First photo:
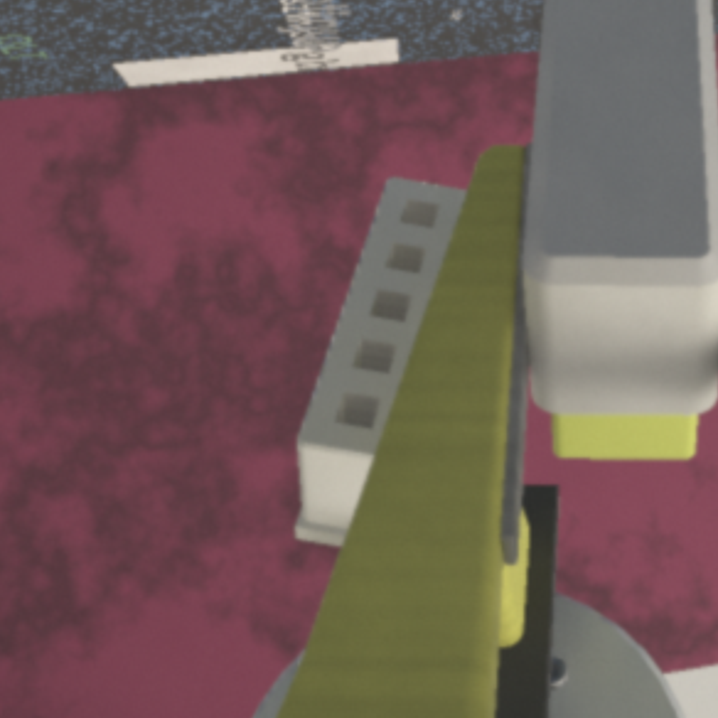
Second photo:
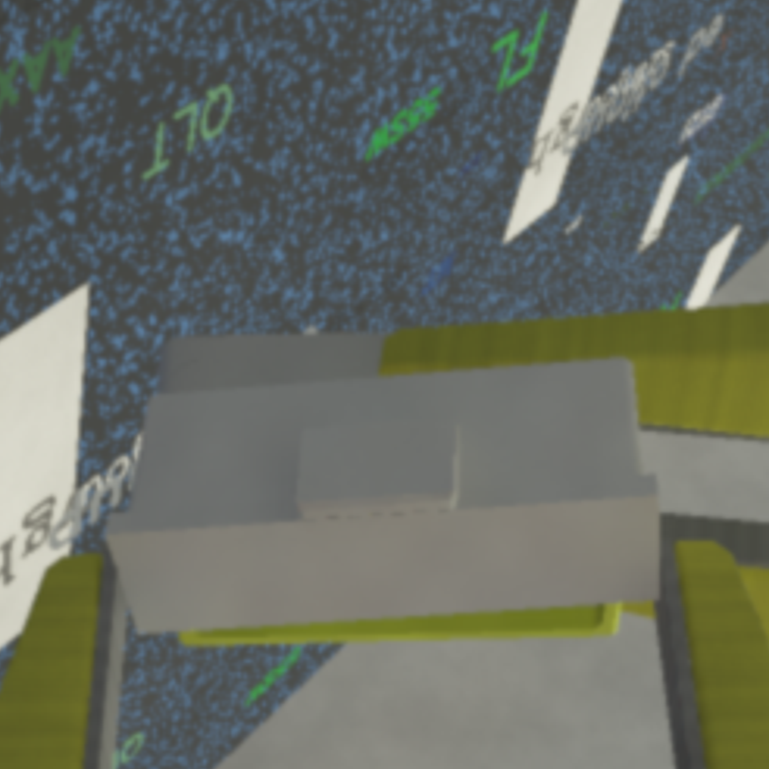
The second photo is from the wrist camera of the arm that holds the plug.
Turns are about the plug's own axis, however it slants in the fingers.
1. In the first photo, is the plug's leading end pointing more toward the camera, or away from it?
Toward
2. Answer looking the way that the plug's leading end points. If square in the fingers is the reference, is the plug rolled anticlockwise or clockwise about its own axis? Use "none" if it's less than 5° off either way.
Anticlockwise
